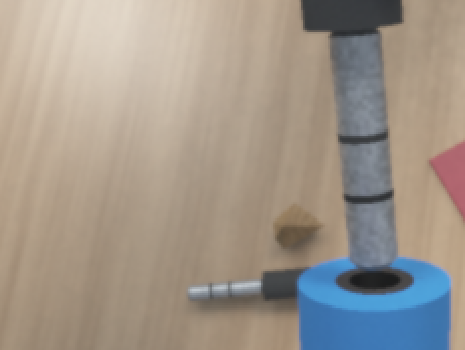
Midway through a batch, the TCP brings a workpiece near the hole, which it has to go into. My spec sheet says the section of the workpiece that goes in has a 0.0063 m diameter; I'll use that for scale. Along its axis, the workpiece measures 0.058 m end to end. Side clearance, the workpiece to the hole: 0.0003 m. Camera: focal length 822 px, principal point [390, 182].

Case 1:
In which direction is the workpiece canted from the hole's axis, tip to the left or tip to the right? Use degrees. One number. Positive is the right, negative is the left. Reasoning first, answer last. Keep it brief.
Tip at [374, 264]
30 mm back along its center line: [353, 26]
If it were straight, that would be at [373, 25]
The difference has a component of 19.4 px to the left
At about 8.46 px/mm, that's 19.4 / 8.46 = 2.3 mm
Its rear end leans asin(2.3 / 30) = 4° that way, so its tip points to the right
Answer: 4
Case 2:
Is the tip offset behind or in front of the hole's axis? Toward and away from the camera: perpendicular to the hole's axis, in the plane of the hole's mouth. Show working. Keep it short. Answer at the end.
Tip at [374, 264], hole at [374, 280]
Gap along the axis ≈ 2.9 mm
Pushed straight in, it lands at [374, 285]
Its miss has a component of 5.1 px toward the viewer
Scale that way ≈ 2.81 px/mm
Offset = 5.1 / 2.81 = 1.8 mm
Answer: In front
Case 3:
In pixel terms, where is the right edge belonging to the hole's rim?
[401, 280]
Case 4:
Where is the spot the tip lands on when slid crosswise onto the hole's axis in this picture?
[374, 259]
